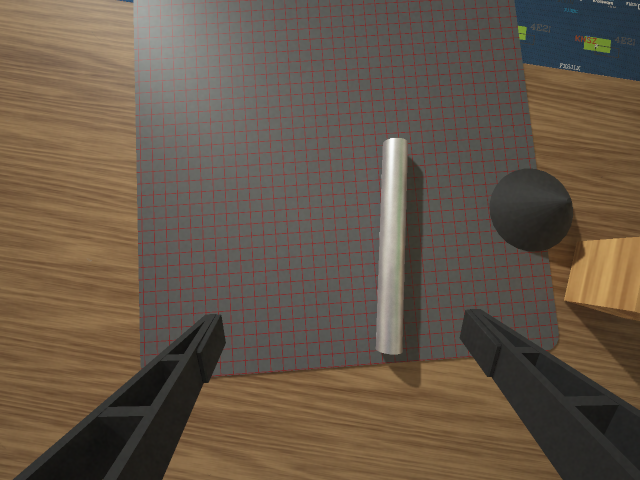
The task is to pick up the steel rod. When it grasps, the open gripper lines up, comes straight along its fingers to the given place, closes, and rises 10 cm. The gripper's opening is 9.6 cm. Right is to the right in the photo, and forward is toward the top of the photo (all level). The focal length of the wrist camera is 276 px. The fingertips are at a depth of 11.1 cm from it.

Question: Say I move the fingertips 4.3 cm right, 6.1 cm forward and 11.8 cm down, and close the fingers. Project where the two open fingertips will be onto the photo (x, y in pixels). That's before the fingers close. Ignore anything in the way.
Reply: (324, 221) and (437, 219)

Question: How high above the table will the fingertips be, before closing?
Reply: 1.1 cm

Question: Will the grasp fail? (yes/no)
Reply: no
